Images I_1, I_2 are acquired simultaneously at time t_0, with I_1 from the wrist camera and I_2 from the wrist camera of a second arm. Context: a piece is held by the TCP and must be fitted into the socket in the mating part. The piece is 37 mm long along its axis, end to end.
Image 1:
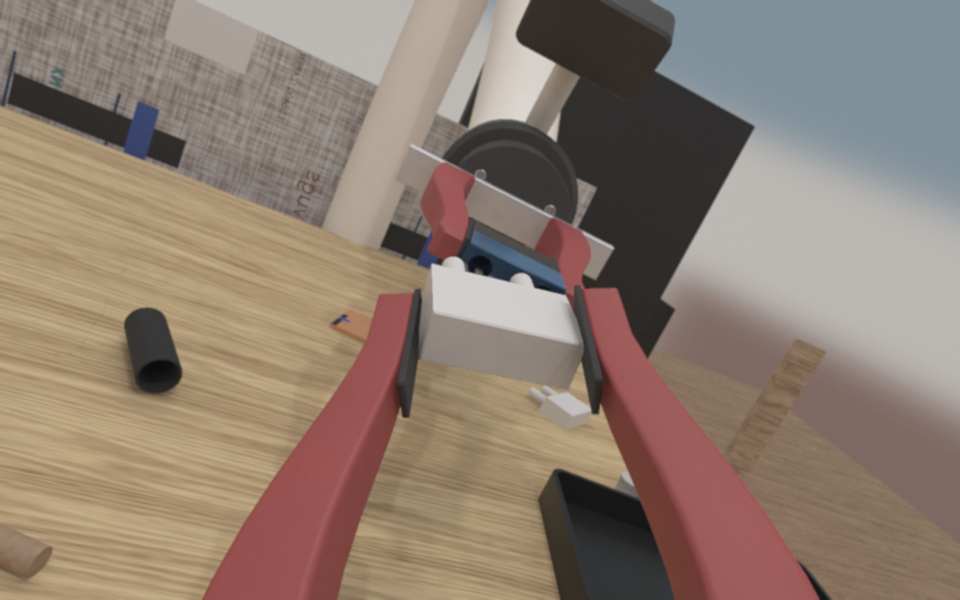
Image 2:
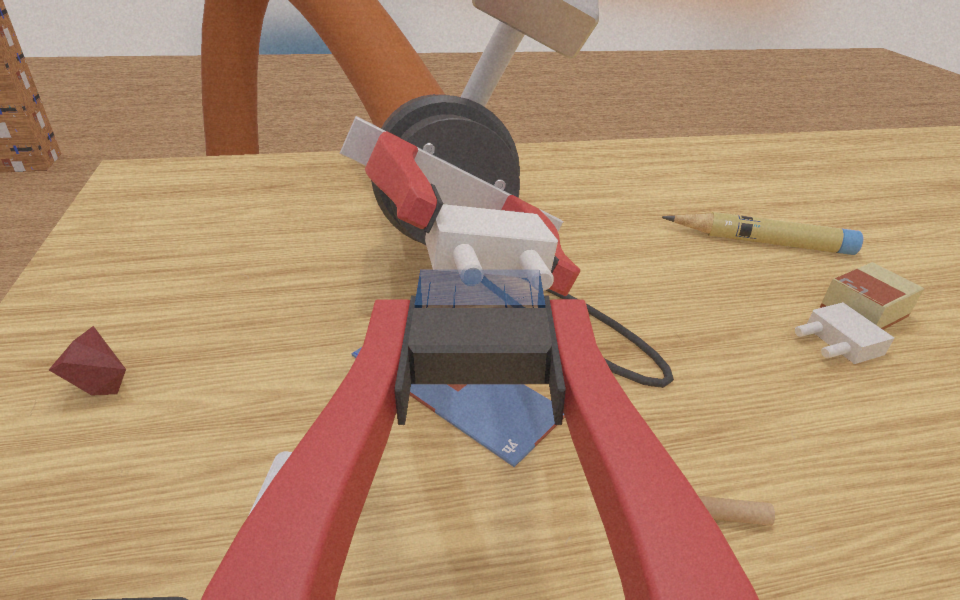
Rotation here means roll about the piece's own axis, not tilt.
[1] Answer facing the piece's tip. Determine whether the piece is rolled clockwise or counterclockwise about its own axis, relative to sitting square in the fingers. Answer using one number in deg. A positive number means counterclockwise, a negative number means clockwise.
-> 19
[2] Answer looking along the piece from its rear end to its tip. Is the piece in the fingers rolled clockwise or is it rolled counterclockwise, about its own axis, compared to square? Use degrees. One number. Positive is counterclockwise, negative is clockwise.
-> -19
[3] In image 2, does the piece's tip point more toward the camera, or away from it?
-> Toward
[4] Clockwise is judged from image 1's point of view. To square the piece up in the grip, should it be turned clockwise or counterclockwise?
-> Counterclockwise
